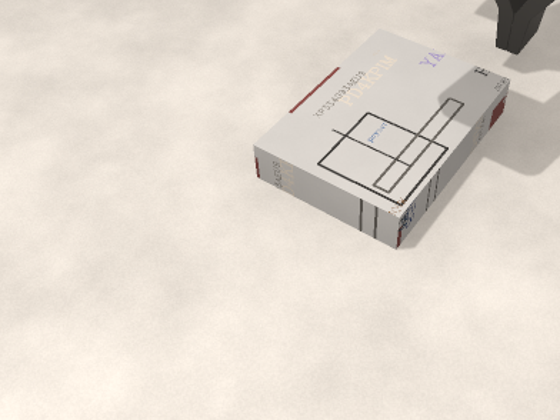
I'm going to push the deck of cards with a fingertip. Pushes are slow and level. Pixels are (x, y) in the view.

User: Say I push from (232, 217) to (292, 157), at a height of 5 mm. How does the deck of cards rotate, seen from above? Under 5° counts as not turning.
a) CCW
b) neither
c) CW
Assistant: c
